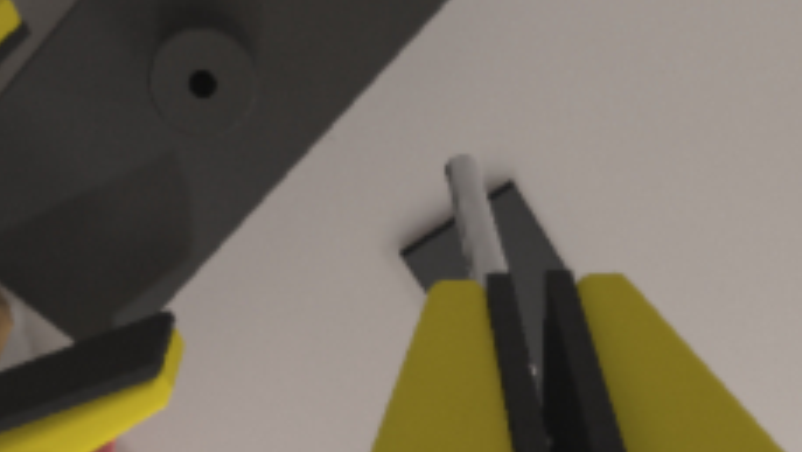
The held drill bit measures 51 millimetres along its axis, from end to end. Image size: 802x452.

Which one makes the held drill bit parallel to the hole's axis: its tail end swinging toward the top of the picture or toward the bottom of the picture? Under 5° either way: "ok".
Up

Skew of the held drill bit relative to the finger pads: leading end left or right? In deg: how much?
Left, 4°

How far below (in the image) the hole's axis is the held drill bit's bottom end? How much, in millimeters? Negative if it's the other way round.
0

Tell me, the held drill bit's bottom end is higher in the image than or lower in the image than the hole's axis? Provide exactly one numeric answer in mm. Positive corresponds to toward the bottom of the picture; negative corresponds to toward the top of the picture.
0

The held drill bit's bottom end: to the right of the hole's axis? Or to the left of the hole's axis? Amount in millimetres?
Right, 28 mm

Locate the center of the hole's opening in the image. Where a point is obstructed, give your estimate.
(202,84)

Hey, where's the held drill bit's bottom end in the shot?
(460,167)

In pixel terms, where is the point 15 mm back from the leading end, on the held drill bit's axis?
(483,251)

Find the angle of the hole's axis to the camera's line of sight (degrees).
12°

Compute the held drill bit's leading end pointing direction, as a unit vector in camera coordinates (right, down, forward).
[-0.10, -0.69, 0.72]

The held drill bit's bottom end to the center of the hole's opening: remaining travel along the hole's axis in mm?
Hard to tell when looking along the axis: probably 40 to 59 mm. A side view would settle it.

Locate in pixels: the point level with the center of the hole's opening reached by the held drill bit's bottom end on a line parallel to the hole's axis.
(416,80)

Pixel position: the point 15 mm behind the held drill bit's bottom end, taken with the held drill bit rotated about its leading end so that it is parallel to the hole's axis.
(482,209)

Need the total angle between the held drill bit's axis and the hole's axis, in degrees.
17°
